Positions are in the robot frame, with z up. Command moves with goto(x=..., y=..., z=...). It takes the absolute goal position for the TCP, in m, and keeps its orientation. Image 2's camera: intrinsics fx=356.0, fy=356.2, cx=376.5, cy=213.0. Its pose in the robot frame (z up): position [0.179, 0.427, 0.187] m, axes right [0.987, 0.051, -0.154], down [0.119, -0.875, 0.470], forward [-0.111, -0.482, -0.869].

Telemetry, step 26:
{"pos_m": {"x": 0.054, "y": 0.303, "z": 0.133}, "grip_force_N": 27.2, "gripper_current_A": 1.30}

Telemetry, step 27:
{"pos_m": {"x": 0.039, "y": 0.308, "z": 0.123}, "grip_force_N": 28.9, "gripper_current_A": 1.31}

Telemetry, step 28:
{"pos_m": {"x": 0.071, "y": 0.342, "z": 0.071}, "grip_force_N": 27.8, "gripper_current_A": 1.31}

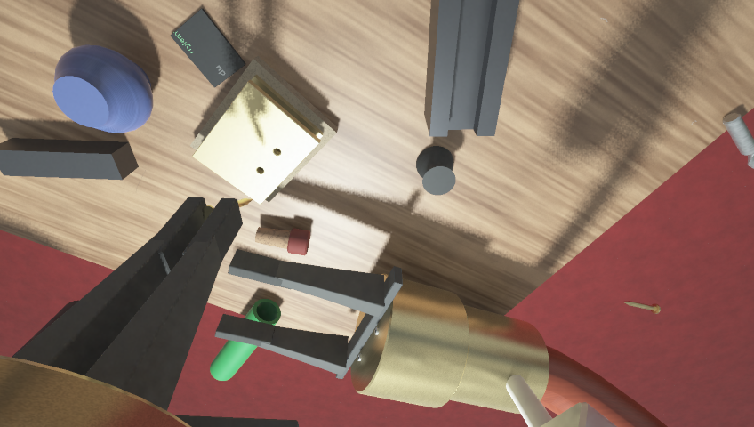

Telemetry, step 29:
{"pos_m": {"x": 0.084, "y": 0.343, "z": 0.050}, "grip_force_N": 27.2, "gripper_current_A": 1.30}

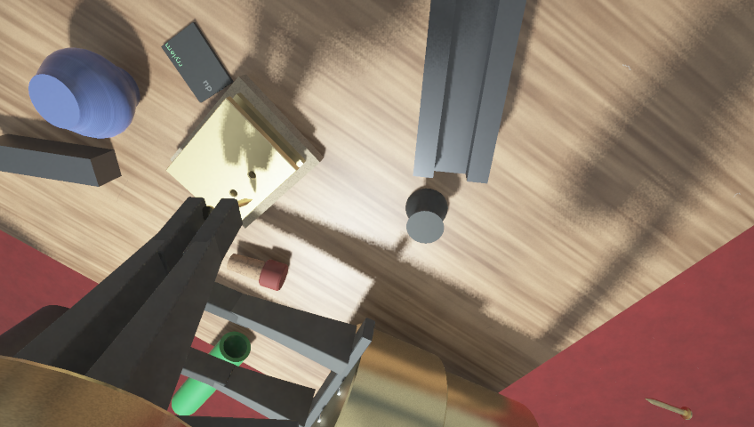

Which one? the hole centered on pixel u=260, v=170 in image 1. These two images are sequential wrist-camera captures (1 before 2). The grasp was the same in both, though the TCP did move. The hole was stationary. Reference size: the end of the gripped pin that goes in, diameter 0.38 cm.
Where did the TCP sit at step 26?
{"x": 0.054, "y": 0.303, "z": 0.133}
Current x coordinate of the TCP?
0.084 m
